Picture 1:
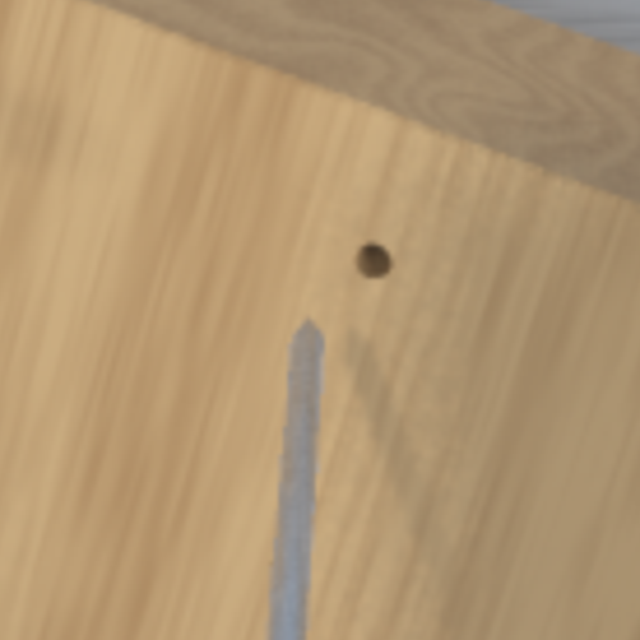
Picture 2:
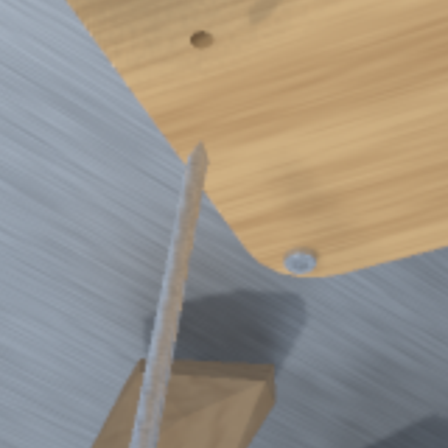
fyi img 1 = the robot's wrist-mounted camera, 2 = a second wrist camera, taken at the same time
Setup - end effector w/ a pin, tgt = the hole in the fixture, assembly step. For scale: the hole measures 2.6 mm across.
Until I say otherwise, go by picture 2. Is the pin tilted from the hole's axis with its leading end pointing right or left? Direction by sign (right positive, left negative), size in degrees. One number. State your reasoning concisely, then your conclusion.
Leading end at [201, 141]
30 mm back along its center line: [162, 344]
If it were straight, that would be at [199, 396]
The difference has a component of 36.2 px left
At about 11.46 px/mm, that's 36.2 / 11.46 = 3.2 mm
Its rear end leans asin(3.2 / 30) = 6° that way, so its leading end points right
Final answer: 6
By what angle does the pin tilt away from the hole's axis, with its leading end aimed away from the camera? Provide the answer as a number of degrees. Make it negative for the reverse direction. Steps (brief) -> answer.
Leading end at [201, 141]
30 mm back along its center line: [162, 344]
If it were straight, that would be at [199, 396]
The difference has a component of 42.8 px closer to the camera
At about 6.45 px/mm, that's 42.8 / 6.45 = 6.6 mm
Its rear end leans asin(6.6 / 30) = 13° that way, so its leading end points farther from the camera
Final answer: 13
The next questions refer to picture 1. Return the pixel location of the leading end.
[309, 319]
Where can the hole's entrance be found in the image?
[373, 261]
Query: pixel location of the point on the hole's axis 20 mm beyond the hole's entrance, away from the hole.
[294, 370]
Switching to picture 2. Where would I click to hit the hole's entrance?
[201, 39]
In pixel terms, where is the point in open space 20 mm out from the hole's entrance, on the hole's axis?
[200, 185]
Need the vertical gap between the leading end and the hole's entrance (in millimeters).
13.3 mm
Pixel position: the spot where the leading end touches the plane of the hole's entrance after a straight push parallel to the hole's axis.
[202, 47]
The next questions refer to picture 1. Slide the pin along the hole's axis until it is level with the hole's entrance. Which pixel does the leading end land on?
[360, 250]
